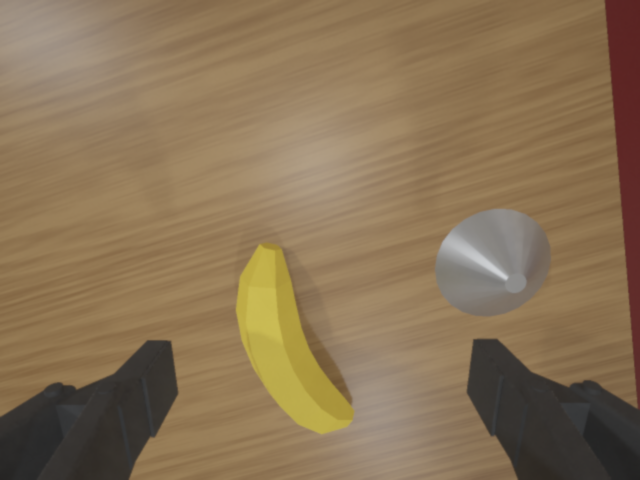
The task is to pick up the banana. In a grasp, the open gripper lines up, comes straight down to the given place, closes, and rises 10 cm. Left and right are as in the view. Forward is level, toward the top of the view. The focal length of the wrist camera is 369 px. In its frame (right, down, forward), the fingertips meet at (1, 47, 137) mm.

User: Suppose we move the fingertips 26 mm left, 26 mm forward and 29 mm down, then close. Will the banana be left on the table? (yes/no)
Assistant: yes

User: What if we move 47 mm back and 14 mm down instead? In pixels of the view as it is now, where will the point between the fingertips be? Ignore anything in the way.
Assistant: (321, 437)

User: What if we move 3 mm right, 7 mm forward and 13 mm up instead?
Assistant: (331, 373)

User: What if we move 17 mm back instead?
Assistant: (322, 404)

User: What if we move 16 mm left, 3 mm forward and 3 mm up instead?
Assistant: (278, 365)

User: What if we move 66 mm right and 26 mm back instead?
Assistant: (489, 424)

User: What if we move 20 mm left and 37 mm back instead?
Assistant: (271, 445)
